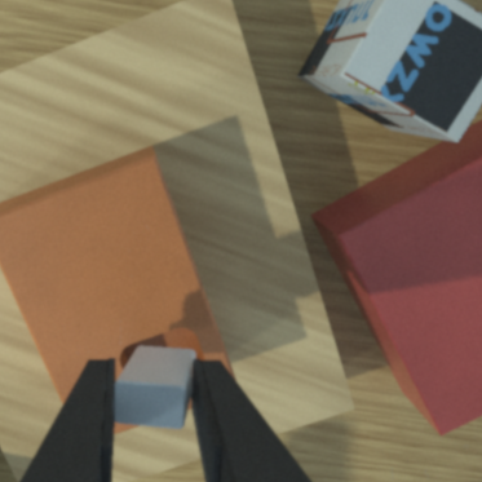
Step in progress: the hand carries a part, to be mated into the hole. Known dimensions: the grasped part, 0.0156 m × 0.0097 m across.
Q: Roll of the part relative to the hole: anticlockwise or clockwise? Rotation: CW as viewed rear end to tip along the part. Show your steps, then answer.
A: Across its tip, its midline runs from (137, 363) to (193, 367)
Matched to the hole, that would run from (139, 373) to (192, 357)
So it's rolled about 21° clockwise
Answer: Clockwise
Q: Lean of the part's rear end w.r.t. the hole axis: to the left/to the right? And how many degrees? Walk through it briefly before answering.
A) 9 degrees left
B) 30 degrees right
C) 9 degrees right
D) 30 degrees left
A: Tip at (165, 365)
20 mm back along its center line: (154, 391)
If it were straight, that would be at (170, 404)
The difference has a component of 13.9 px to the left
At about 4.37 px/mm, that's 13.9 / 4.37 = 3.2 mm
Its rear end leans asin(3.2 / 20) = 9° that way, so its tip points to the right
Answer: A
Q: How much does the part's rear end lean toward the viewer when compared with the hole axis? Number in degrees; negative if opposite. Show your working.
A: Tip at (165, 365)
20 mm back along its center line: (154, 391)
If it were straight, that would be at (170, 404)
The difference has a component of 13.8 px toward the viewer
At about 3.91 px/mm, that's 13.8 / 3.91 = 3.5 mm
Its rear end leans asin(3.5 / 20) = 10° that way, so its tip points away from the viewer
Answer: 10
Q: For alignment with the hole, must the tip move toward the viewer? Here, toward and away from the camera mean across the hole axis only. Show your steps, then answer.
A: Tip at (165, 365), hole at (163, 362)
Gap along the axis ≈ 10.6 mm
Pushed straight in, it lands at (163, 348)
Its miss has a component of 14.4 px toward the viewer
Scale that way ≈ 3.28 px/mm
Offset = 14.4 / 3.28 = 4.4 mm
Answer: No
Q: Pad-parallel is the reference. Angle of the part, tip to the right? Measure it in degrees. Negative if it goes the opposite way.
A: 10
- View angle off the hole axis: 26 degrees
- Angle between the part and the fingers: 14 degrees
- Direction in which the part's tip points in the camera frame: [0.17, -0.12, 0.98]
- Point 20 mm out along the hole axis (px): (167, 398)
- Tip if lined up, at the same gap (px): (165, 380)
